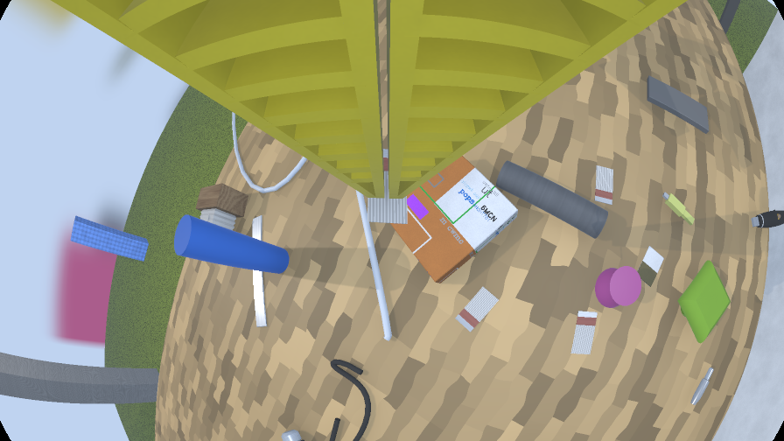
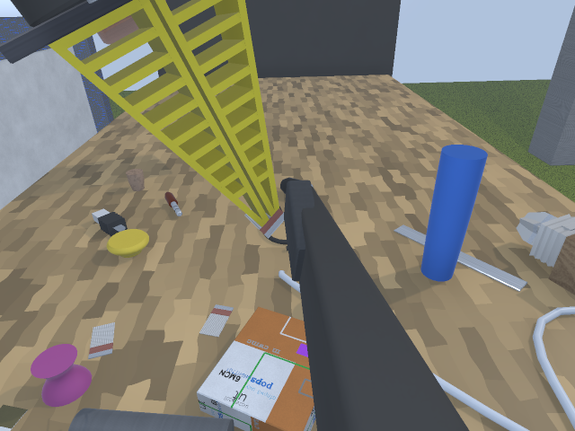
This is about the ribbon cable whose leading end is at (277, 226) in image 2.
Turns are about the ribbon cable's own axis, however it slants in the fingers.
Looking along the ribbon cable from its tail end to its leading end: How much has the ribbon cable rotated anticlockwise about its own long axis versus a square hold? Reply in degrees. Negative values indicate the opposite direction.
-16
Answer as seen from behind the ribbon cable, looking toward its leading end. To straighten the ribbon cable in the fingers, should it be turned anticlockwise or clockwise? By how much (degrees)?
anticlockwise, 16°
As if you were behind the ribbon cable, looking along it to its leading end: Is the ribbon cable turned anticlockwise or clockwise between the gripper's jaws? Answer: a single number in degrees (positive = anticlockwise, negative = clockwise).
-16
